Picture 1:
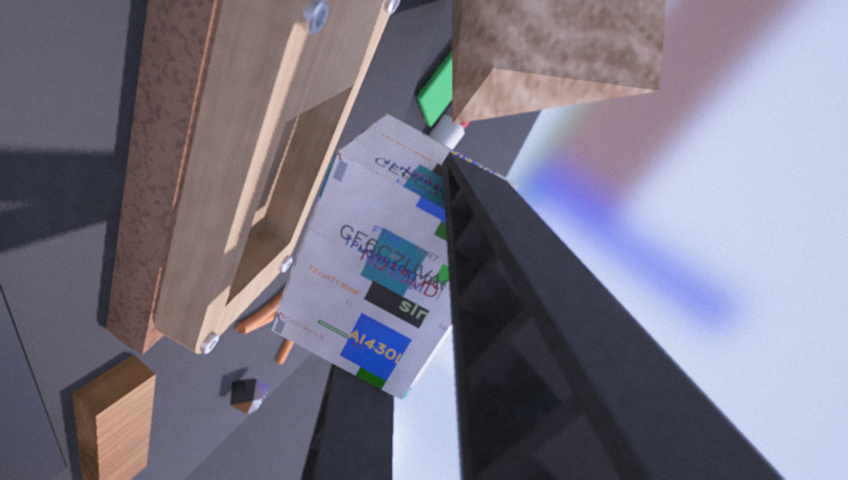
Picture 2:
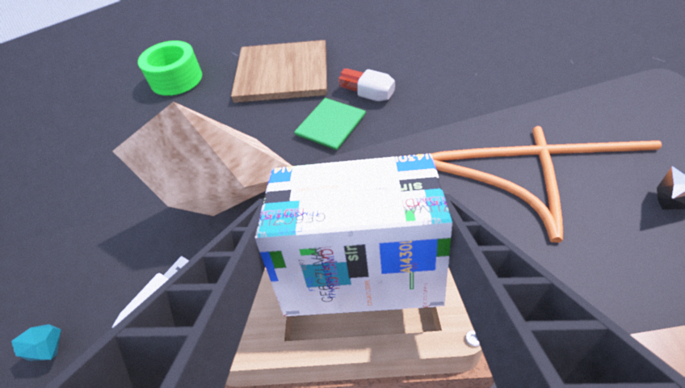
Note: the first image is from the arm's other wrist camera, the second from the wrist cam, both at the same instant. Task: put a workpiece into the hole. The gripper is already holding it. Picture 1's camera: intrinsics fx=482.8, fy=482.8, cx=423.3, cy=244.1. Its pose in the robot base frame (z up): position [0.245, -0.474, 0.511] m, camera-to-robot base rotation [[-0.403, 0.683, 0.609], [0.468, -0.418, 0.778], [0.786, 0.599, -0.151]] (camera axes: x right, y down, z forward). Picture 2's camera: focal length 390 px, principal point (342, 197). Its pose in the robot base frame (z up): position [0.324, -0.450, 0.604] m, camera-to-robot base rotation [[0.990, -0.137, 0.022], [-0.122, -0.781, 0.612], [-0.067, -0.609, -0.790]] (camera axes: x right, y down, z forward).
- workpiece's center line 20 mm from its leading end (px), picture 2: (356, 237)
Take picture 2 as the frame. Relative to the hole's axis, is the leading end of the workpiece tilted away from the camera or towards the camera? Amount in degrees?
0°
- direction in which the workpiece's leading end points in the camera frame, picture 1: [-0.88, -0.47, -0.01]
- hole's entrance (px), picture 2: (359, 295)
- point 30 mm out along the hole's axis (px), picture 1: (386, 254)
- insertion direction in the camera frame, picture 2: [0.07, 0.76, 0.64]
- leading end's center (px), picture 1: (326, 220)
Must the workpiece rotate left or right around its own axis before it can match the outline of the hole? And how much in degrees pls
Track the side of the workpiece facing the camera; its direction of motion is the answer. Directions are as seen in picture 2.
2° right
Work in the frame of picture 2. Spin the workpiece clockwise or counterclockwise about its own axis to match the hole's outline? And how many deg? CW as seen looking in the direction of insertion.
2° counterclockwise
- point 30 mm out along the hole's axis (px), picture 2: (355, 244)
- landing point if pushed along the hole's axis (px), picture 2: (362, 292)
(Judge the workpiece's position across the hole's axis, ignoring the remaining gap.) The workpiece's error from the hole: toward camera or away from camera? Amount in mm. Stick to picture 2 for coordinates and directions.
Away from camera, 1.5 mm.
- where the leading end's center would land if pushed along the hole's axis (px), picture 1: (289, 198)
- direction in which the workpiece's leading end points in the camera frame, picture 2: [0.12, 0.76, 0.63]
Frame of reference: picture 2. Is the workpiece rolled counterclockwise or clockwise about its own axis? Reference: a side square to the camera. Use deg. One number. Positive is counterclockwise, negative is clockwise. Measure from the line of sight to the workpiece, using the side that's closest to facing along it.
-4
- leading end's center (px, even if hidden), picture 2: (361, 273)
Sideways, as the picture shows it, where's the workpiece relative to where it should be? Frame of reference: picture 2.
Too far right
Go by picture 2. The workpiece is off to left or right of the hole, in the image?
Right
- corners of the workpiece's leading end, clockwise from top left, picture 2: (295, 247), (426, 237), (441, 305), (286, 315)
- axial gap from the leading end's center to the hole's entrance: 11.5 mm
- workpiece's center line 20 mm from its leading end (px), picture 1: (392, 255)
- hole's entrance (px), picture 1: (288, 197)
